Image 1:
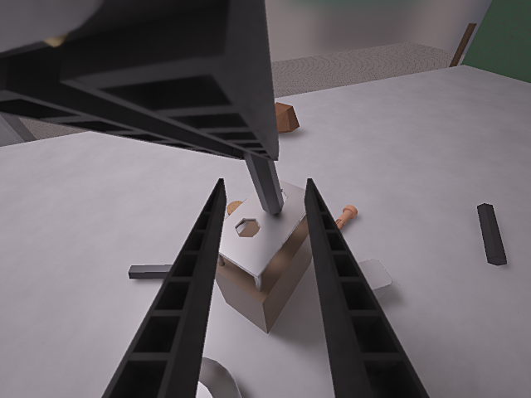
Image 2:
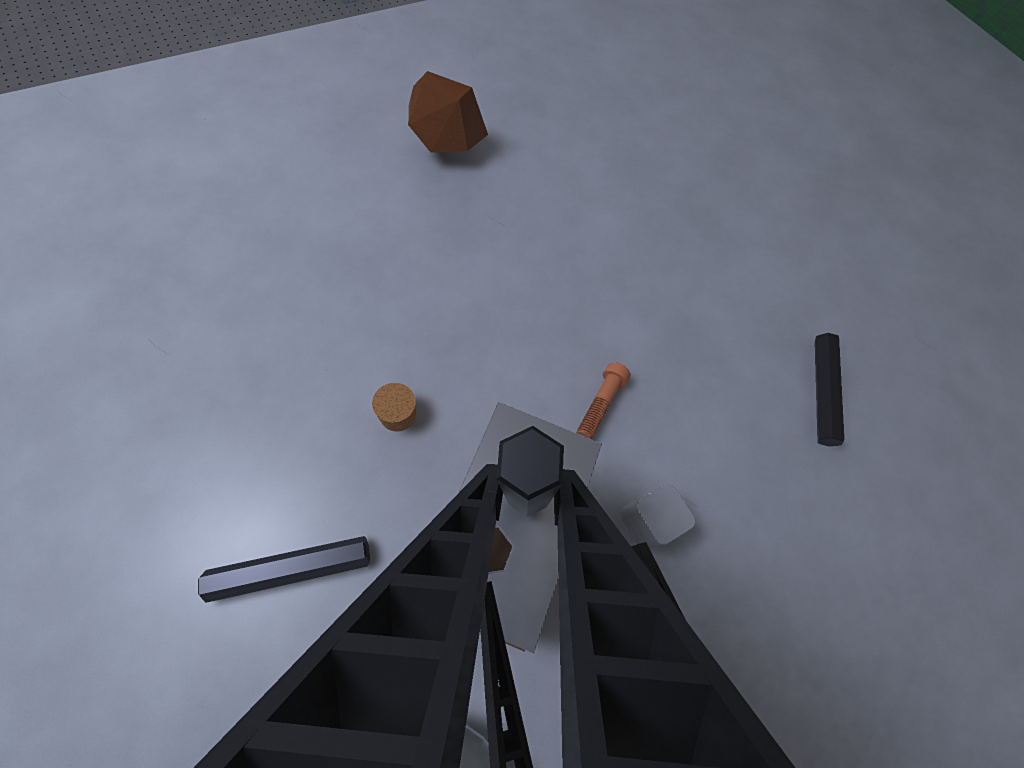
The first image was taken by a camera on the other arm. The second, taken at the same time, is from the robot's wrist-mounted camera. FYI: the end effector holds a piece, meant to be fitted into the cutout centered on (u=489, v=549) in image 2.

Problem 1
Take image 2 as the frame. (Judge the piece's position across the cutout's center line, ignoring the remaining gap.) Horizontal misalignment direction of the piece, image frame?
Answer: right
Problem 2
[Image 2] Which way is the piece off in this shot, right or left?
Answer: It's off to the right.
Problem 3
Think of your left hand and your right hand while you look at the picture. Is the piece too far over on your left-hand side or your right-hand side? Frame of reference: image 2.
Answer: It's too far over on the right-hand side.
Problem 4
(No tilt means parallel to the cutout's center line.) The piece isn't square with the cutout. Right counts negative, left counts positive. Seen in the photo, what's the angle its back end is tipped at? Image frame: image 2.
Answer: 8°
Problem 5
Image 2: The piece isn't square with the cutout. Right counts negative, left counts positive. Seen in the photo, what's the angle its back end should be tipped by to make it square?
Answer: -8°
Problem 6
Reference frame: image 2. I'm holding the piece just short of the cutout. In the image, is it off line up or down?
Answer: up
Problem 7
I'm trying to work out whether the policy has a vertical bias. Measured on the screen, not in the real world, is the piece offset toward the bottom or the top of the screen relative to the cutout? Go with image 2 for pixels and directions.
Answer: Top
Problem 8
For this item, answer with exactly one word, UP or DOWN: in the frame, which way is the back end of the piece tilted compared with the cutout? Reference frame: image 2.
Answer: DOWN
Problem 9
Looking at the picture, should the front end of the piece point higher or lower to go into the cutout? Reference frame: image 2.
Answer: lower
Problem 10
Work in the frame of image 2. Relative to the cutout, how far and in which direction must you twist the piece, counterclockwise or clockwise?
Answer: Twist it 17° clockwise.
